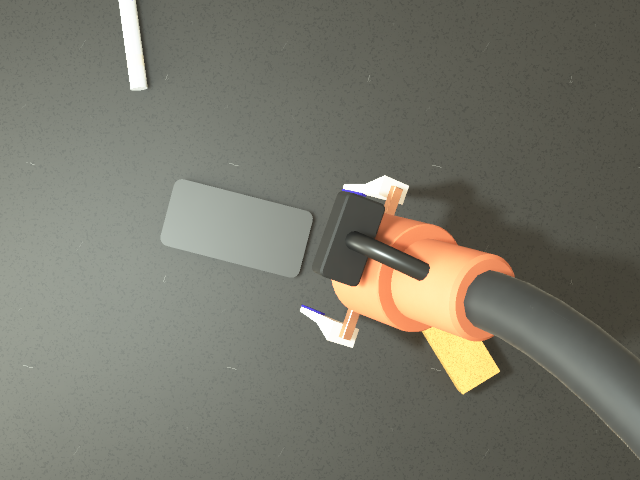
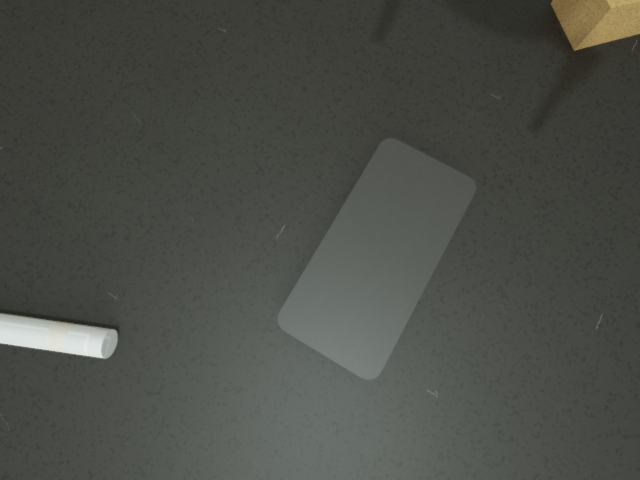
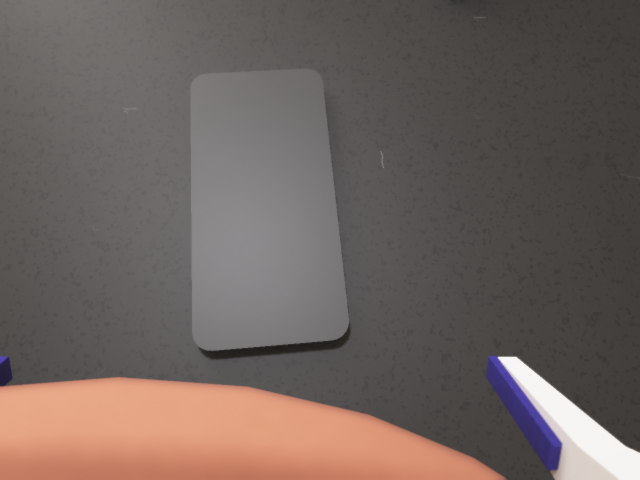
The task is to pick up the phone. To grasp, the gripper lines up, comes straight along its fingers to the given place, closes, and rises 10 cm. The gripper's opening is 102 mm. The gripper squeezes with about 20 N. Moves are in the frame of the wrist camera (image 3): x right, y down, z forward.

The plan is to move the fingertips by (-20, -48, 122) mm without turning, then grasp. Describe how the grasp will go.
It's held firmly, and lifts cleanly.
